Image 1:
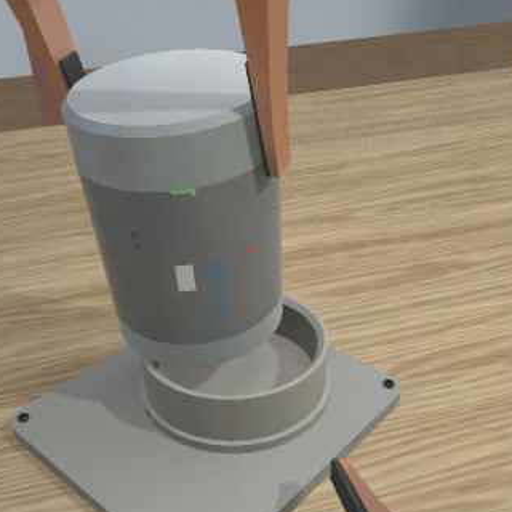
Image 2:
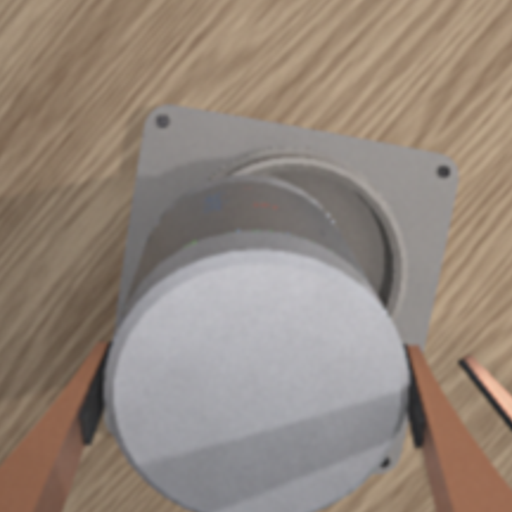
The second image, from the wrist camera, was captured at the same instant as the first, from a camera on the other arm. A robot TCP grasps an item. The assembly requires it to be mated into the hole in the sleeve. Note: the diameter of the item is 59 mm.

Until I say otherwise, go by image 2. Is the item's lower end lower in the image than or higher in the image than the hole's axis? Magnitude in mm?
higher, 0.7 mm
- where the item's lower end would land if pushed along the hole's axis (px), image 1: (202, 324)
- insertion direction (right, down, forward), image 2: [-0.14, -0.14, 0.98]
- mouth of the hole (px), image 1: (233, 335)
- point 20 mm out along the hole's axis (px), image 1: (231, 287)
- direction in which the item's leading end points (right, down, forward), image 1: [0.09, 0.71, 0.70]
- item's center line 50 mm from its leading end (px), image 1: (183, 187)

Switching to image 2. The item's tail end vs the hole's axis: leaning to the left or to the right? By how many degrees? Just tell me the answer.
right, 1.1°
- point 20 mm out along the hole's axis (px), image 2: (298, 289)
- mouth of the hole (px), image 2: (293, 274)
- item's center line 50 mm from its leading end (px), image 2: (251, 342)
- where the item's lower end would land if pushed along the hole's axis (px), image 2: (244, 273)
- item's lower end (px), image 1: (201, 314)
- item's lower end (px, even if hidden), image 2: (244, 276)

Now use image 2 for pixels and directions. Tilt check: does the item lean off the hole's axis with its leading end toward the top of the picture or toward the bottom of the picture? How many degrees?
up, 5.8°
